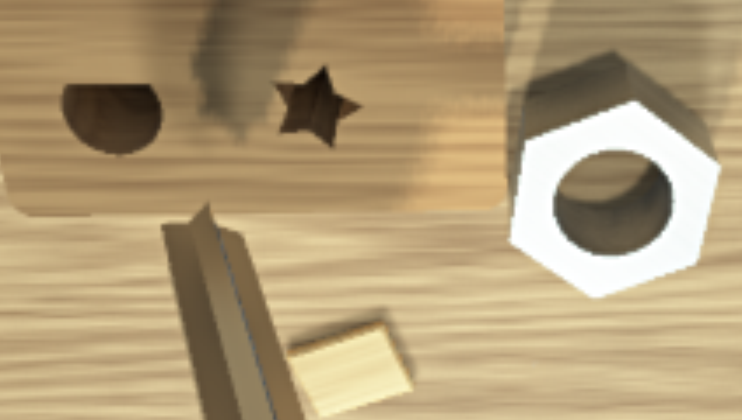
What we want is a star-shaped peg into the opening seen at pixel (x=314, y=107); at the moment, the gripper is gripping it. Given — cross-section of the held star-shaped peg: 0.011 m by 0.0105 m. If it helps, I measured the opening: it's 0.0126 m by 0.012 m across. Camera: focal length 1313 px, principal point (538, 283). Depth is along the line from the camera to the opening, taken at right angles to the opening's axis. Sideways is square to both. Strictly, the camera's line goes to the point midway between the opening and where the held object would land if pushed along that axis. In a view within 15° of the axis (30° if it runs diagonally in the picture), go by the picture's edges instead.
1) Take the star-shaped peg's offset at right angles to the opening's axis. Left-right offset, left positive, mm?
8.8 mm
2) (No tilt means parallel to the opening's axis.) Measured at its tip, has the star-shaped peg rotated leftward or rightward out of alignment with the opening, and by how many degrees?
Leftward, 16.3°
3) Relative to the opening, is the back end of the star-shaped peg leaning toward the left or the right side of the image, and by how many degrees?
Toward the right side, 16.3 degrees
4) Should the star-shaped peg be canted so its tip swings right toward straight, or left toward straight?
Right
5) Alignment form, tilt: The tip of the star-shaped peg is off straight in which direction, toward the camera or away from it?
The tip is off straight by 7.2° away from the camera.
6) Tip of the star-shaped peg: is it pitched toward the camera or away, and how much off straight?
Away, 7.2°
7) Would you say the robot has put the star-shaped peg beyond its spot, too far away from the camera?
Yes
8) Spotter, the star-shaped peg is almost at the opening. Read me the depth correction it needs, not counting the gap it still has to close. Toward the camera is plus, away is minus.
+19.2 mm
